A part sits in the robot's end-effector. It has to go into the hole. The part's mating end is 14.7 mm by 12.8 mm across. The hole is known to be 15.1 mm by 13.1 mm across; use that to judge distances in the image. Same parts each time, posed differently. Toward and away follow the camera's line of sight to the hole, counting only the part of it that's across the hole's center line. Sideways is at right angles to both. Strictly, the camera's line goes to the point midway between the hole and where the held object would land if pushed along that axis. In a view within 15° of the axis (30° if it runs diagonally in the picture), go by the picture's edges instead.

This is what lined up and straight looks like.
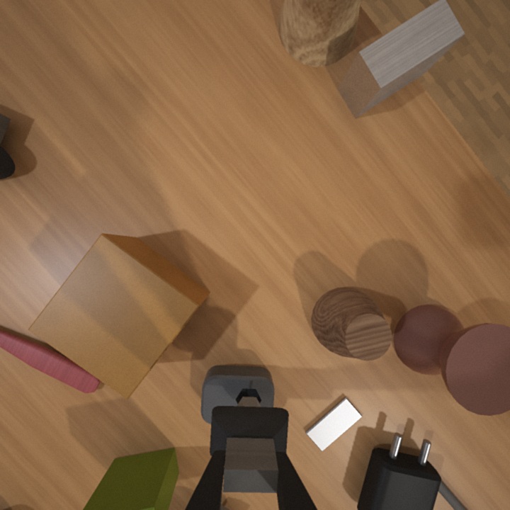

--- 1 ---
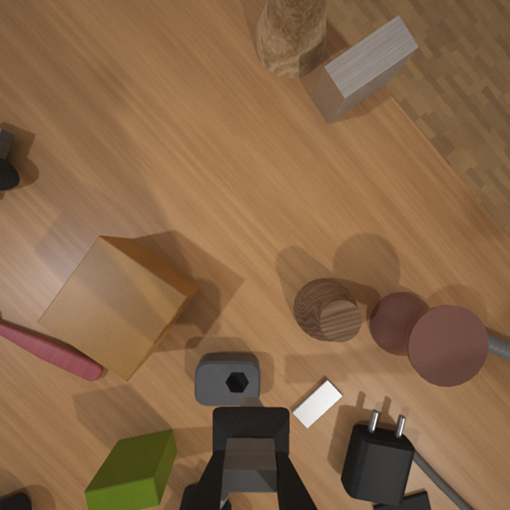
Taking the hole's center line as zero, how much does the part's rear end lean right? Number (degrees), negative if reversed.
-3
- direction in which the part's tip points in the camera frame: [0.00, -0.03, 1.00]

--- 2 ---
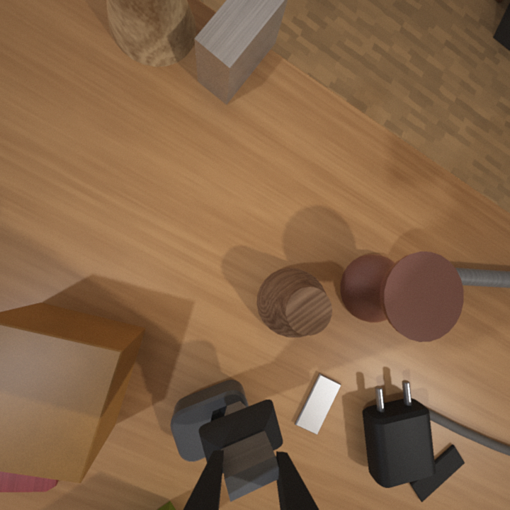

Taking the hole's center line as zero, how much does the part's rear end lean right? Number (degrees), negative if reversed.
3
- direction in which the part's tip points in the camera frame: [-0.22, 0.05, 0.98]

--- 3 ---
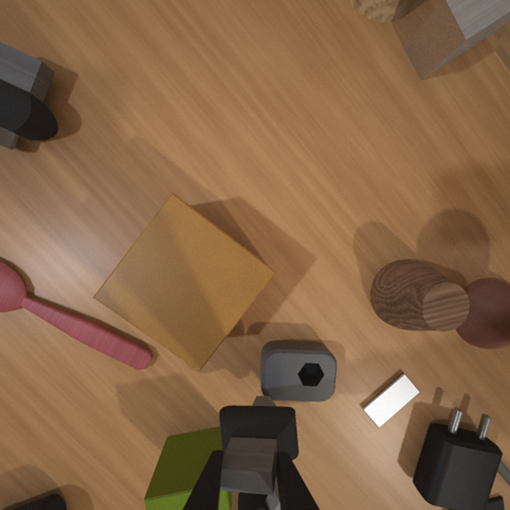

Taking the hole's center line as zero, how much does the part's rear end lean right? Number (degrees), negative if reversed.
-14
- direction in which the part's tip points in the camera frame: [0.18, -0.06, 0.98]

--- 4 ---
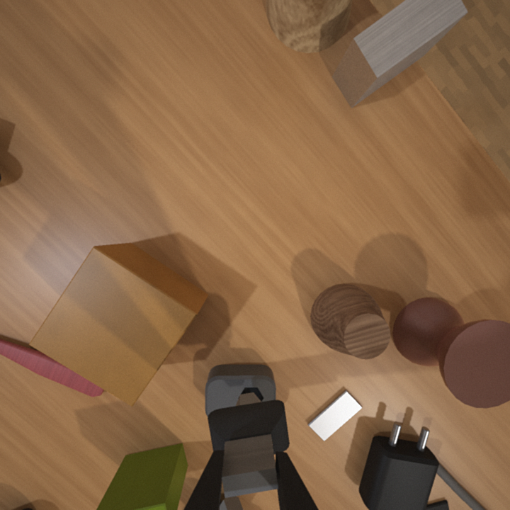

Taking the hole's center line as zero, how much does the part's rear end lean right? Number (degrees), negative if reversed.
0
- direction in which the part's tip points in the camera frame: [-0.04, -0.10, 0.99]

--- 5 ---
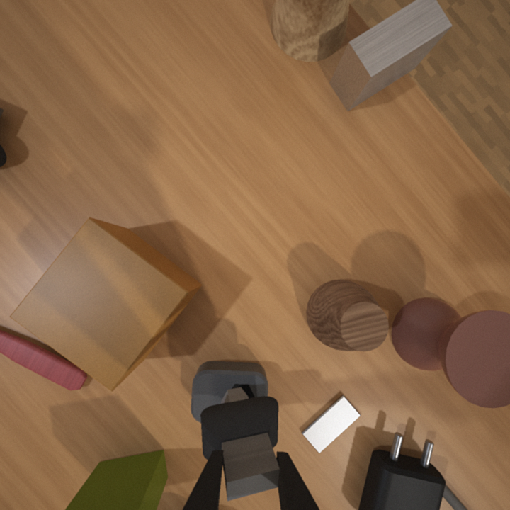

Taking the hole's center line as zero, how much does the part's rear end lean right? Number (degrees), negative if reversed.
12
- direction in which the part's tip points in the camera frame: [-0.24, -0.21, 0.95]

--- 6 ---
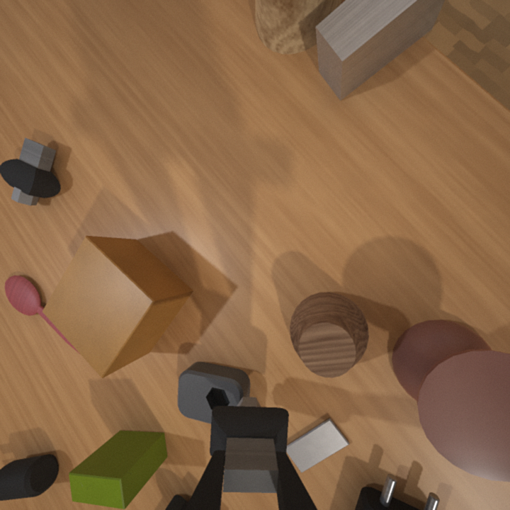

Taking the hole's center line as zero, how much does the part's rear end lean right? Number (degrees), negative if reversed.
16
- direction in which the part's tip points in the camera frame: [-0.05, -0.03, 1.00]

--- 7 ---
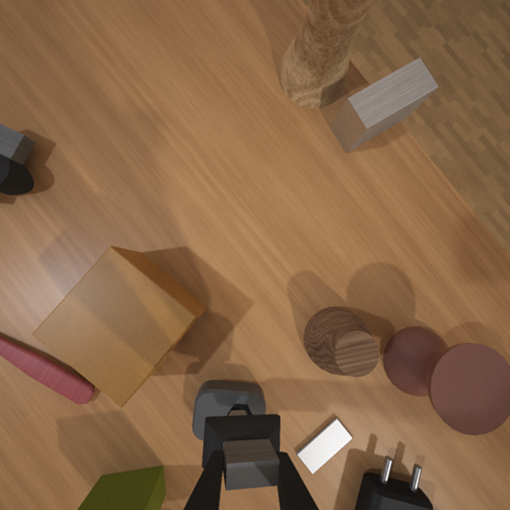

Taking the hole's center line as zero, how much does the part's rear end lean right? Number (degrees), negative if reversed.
8
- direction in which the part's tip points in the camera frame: [-0.20, 0.17, 0.96]
